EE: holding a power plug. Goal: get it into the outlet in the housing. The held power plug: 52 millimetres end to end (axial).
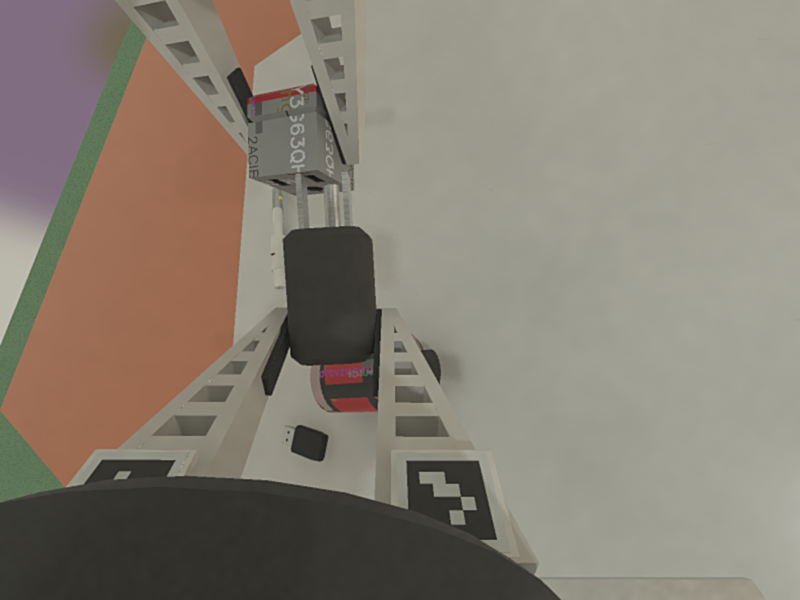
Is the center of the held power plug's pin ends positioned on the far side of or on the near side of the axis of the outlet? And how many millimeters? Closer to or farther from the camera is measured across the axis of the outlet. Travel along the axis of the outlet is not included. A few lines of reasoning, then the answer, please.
Leading end at [327, 179], outlet at [305, 184]
Gap along the axis ≈ 1.9 mm
Pushed straight in, it lands at [326, 173]
Its miss has a component of 12.2 px to the near side
Scale that way ≈ 0.87 px/mm
Offset = 12.2 / 0.87 = 14.0 mm
Answer: 14.0 mm to the near side
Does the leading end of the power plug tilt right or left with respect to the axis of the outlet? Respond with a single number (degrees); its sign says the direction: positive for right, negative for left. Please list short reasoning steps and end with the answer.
Leading end at [327, 179]
50 mm back along its center line: [337, 347]
If it were straight, that would be at [329, 348]
The difference has a component of 7.4 px right
At about 3.38 px/mm, that's 7.4 / 3.38 = 2.2 mm
Its rear end leans asin(2.2 / 50) = 3° that way, so its leading end points left
Answer: -3
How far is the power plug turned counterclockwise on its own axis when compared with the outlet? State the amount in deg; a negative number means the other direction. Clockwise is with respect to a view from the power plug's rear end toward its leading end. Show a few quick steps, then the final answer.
Across its leading end, its midline runs from [303, 181] to [351, 178]
Matched to the outlet, that would run from [305, 182] to [349, 176]
So it's rolled about 17° clockwise
Answer: -17
